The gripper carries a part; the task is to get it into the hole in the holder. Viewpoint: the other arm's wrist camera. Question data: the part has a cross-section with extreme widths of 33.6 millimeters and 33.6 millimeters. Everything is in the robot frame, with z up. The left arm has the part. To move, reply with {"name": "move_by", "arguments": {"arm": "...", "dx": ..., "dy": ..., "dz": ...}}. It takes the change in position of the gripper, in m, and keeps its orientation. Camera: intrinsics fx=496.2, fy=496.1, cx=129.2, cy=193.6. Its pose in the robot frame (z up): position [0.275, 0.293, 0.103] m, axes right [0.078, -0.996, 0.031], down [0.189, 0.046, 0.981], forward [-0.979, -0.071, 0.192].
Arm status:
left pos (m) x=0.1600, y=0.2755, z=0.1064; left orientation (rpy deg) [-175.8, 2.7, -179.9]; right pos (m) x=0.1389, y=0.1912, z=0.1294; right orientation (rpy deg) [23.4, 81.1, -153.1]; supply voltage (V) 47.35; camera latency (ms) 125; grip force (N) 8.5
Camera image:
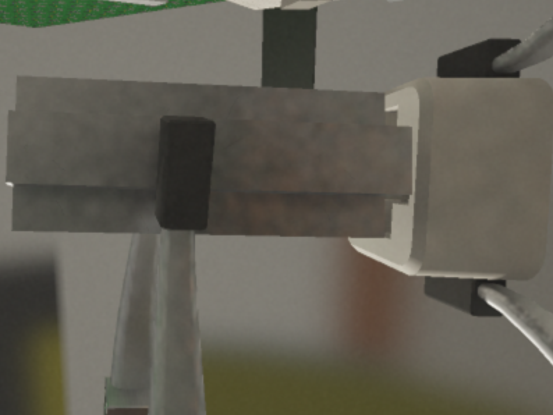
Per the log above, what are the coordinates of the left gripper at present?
x=0.1600, y=0.2755, z=0.1064

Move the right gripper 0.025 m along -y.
{"name": "move_by", "arguments": {"arm": "right", "dx": 0.0000, "dy": -0.0250, "dz": 0.0000}}

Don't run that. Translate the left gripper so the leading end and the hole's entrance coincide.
{"name": "move_by", "arguments": {"arm": "left", "dx": -0.0170, "dy": -0.0144, "dz": 0.0043}}

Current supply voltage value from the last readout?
47.35 V
